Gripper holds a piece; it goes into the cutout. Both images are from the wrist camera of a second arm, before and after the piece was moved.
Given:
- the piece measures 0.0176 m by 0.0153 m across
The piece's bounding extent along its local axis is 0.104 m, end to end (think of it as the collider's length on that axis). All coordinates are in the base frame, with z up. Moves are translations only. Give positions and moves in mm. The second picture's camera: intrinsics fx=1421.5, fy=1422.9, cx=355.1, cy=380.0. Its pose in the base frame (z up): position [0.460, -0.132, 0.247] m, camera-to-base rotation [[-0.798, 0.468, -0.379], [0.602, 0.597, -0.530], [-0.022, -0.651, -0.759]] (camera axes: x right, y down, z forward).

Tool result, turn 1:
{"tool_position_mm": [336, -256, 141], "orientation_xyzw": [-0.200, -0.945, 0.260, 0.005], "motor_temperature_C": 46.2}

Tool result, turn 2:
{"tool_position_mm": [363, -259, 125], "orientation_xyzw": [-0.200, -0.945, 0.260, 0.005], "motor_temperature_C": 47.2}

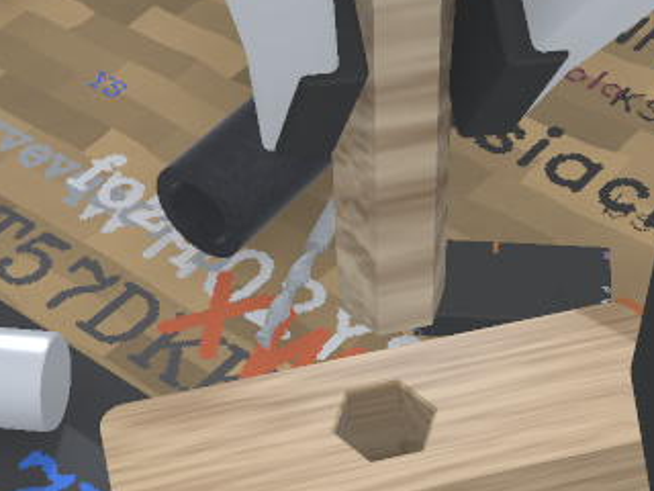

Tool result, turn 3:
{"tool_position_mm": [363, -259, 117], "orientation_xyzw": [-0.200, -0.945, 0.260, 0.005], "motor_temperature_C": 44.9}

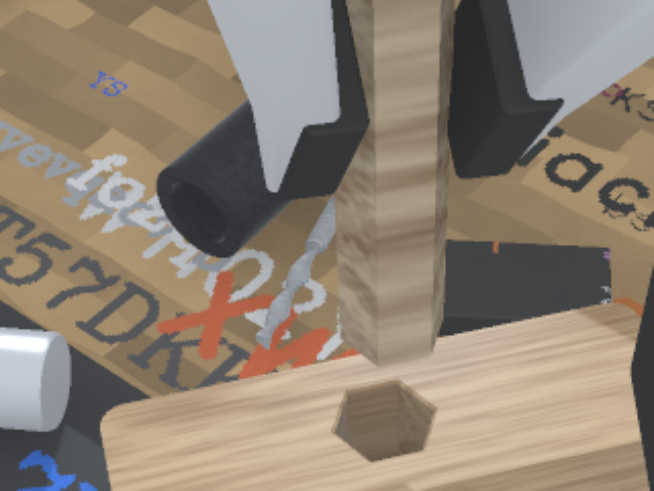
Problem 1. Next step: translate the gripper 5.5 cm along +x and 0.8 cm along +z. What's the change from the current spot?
[55, 0, 8]
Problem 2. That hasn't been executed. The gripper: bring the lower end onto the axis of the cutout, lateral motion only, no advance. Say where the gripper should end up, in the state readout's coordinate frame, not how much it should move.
[366, -257, 117]
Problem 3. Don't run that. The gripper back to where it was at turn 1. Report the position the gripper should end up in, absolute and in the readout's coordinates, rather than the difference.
[336, -256, 141]
